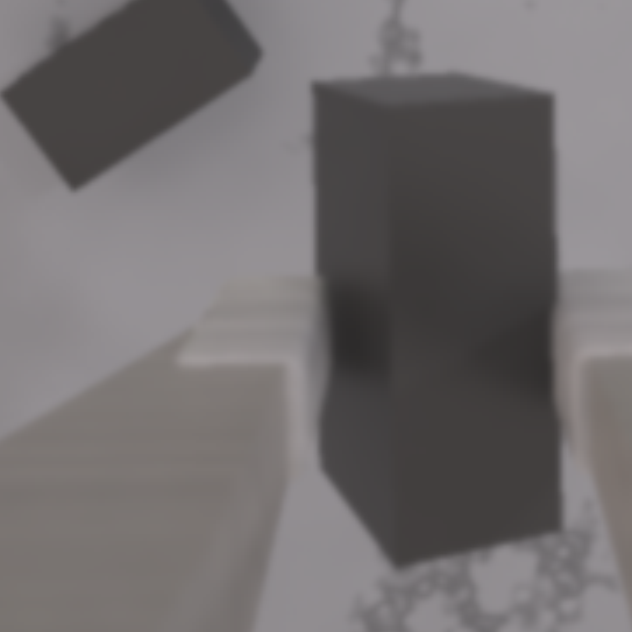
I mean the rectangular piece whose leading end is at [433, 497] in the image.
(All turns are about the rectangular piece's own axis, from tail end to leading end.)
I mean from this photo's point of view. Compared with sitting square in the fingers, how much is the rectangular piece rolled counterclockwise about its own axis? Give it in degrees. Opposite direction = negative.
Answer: 22
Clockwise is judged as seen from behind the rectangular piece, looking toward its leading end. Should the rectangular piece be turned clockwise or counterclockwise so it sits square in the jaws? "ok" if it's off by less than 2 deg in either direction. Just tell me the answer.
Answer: Clockwise
